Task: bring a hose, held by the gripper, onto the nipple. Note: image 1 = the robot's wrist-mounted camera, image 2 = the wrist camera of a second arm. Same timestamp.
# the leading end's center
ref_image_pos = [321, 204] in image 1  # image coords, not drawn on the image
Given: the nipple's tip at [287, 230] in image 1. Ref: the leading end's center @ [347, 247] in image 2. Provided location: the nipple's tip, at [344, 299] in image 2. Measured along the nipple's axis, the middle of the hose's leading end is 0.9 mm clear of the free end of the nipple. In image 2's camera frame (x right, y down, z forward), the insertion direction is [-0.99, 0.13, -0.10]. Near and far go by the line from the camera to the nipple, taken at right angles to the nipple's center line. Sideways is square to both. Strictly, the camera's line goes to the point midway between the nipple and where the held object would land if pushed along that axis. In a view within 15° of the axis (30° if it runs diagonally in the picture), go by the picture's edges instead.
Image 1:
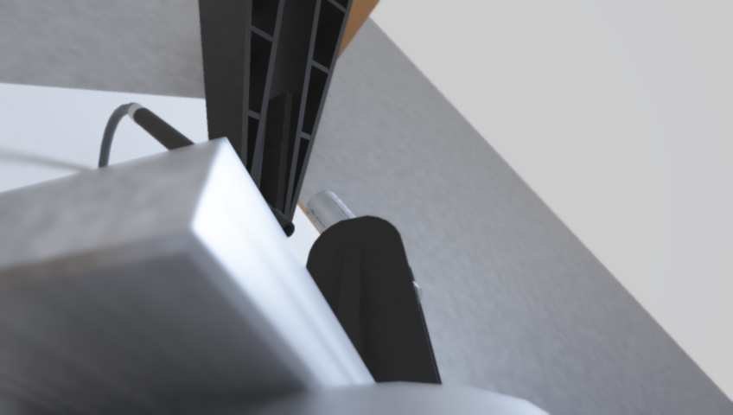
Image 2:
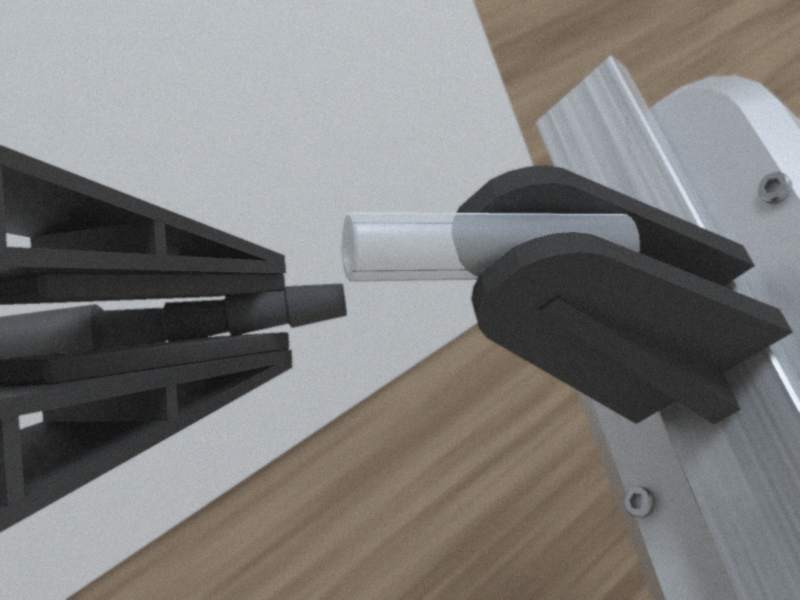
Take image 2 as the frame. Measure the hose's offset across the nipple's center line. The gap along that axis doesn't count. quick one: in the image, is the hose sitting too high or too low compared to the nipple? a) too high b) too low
a

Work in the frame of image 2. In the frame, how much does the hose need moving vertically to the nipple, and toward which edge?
6.2 mm, toward the bottom edge

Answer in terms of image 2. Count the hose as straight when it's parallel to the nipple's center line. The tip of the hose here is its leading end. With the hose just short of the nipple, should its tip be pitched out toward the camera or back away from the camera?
Back away from the camera

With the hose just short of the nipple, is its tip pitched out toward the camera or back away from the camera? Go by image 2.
Out toward the camera

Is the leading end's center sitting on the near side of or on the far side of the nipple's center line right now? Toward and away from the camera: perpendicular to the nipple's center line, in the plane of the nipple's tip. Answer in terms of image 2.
near side

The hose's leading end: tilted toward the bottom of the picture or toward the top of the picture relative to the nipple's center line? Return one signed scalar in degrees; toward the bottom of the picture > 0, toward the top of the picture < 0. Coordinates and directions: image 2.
-7

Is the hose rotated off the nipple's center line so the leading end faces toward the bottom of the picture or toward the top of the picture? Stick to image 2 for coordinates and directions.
up
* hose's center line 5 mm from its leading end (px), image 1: [330, 215]
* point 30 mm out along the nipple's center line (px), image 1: [372, 297]
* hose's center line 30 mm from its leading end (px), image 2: [583, 246]
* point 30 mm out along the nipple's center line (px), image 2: [576, 268]
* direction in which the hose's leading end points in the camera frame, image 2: [-0.96, 0.02, -0.26]
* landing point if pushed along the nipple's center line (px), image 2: [340, 248]
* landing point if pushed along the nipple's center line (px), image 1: [319, 203]
